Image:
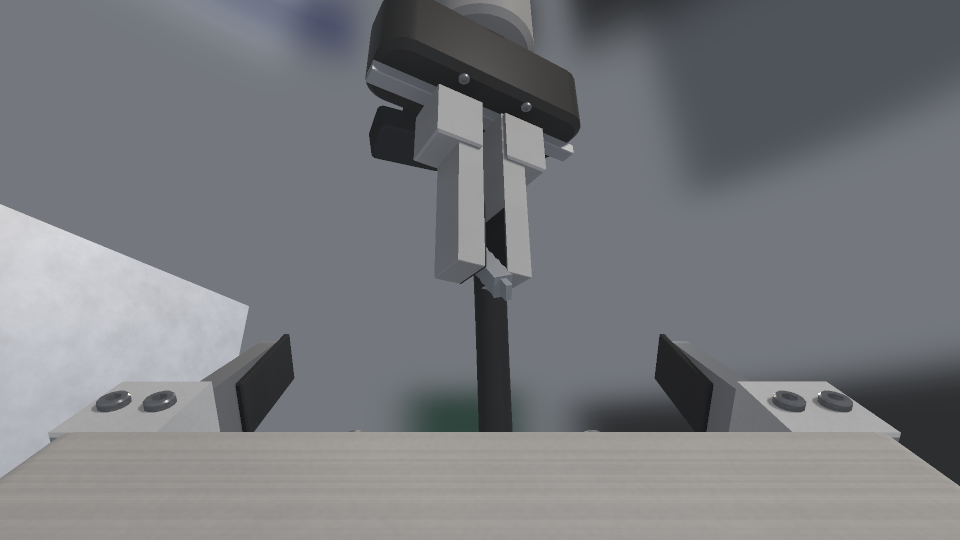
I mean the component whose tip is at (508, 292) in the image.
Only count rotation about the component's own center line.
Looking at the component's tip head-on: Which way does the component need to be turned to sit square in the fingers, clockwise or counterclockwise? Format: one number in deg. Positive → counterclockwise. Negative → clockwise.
-23.4
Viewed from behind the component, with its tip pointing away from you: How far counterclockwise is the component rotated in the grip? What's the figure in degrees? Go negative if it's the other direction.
-23.4
